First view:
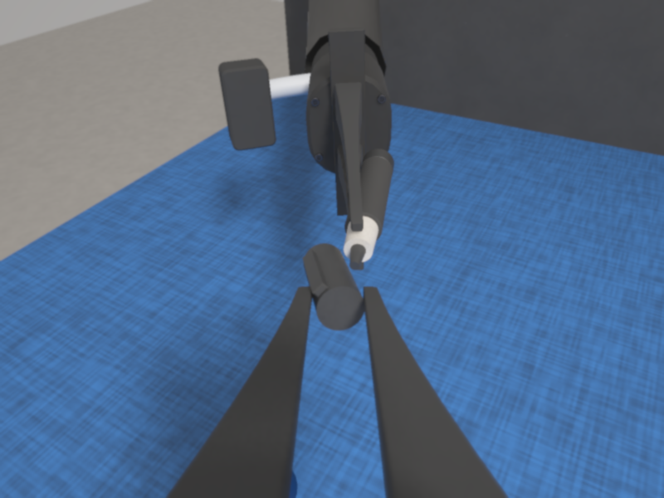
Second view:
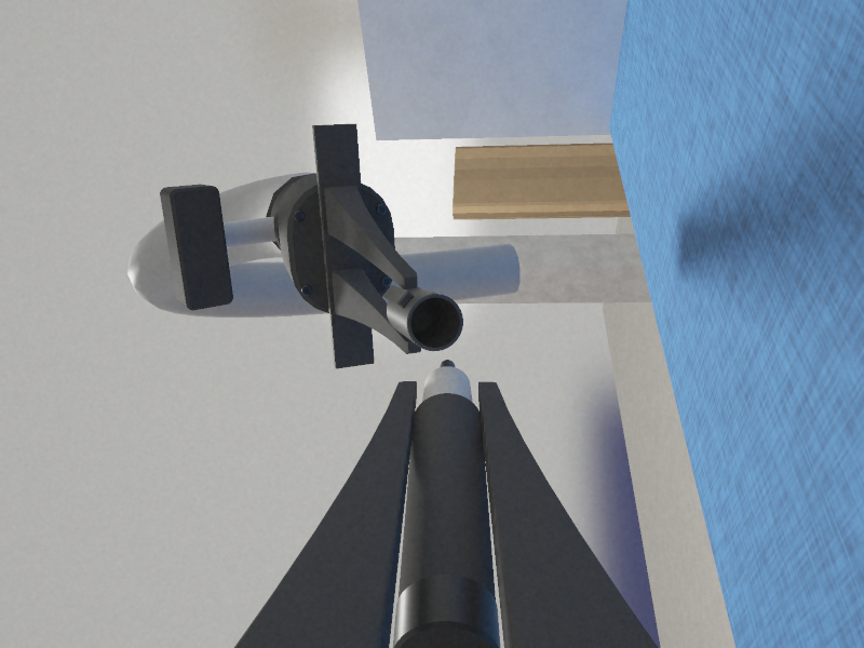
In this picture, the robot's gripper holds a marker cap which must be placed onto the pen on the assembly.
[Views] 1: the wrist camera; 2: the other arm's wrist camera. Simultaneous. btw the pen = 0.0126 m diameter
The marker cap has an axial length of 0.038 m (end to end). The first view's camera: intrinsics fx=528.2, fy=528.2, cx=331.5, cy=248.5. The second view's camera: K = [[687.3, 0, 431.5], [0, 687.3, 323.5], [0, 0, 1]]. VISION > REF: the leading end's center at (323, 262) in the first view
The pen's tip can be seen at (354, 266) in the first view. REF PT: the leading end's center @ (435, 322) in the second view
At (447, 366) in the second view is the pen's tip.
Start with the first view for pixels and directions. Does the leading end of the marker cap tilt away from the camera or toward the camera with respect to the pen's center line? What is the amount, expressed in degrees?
away, 18°
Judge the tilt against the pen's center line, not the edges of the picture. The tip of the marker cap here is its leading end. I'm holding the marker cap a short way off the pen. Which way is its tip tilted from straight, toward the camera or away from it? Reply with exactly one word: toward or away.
away
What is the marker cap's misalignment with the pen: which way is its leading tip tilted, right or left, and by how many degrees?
Left, 15 degrees
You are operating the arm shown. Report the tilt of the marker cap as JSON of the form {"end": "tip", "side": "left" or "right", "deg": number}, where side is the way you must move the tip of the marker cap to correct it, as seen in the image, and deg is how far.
{"end": "tip", "side": "right", "deg": 15}
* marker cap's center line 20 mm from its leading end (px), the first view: (331, 284)
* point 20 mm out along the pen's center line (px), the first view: (346, 300)
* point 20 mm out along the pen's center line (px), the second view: (447, 331)
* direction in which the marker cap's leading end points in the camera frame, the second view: [0.20, 0.11, -0.97]
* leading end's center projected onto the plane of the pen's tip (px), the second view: (435, 327)
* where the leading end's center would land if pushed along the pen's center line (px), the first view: (324, 257)
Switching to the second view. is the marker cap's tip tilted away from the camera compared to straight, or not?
no
